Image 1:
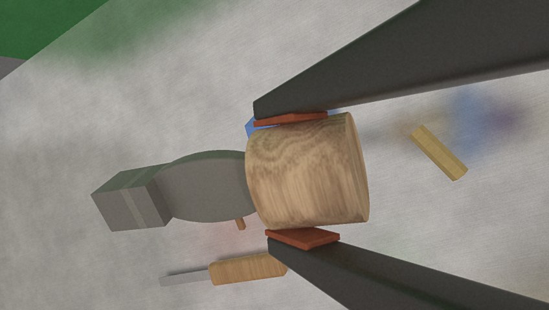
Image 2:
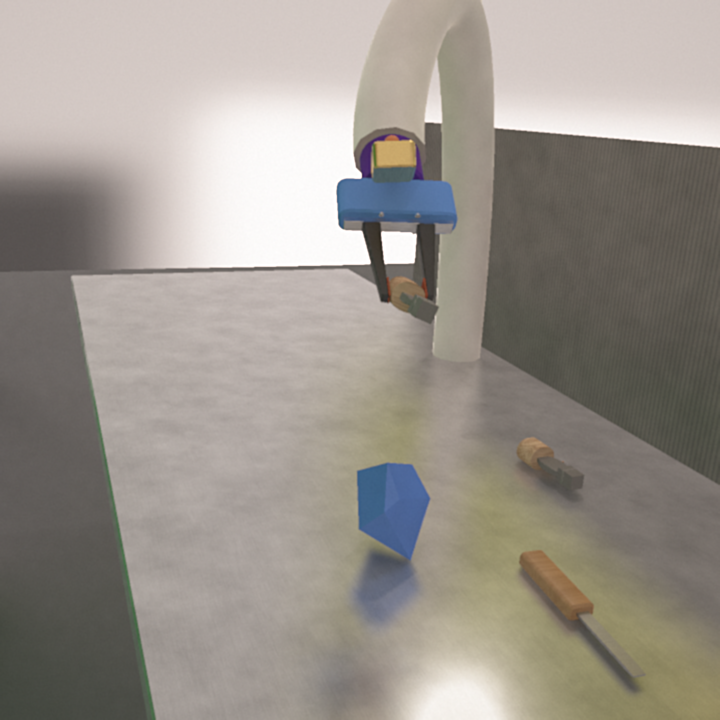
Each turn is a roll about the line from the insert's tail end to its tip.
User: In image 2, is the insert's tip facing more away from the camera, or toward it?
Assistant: Toward
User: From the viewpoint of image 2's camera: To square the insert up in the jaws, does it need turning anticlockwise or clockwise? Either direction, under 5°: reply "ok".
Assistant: Anticlockwise
